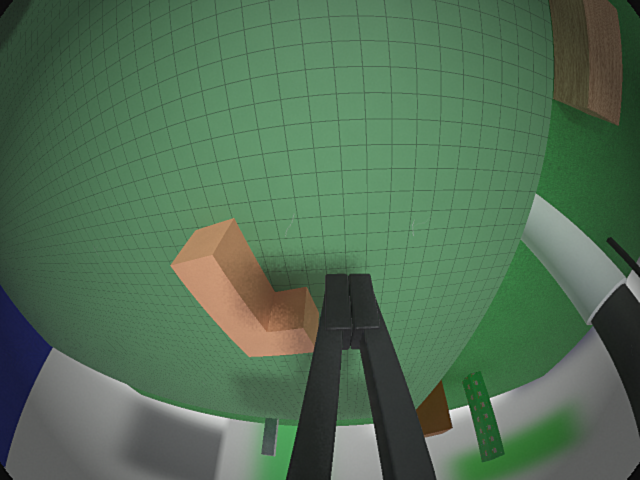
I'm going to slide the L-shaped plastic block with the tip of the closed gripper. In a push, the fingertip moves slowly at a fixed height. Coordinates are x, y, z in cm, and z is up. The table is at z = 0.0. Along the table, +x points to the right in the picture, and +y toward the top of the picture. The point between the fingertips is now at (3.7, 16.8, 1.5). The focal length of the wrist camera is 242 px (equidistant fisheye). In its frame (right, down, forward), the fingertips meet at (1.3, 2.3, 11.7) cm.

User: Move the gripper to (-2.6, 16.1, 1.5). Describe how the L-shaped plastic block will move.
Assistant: It slides, and turns counterclockwise by about 25° (seen from above).

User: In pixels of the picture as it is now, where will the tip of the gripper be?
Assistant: (228, 290)

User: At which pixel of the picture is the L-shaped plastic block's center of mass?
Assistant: (252, 303)

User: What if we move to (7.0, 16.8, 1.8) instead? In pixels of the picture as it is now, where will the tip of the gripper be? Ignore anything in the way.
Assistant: (412, 289)

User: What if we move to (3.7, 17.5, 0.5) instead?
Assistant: (346, 261)

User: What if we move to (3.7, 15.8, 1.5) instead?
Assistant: (345, 299)
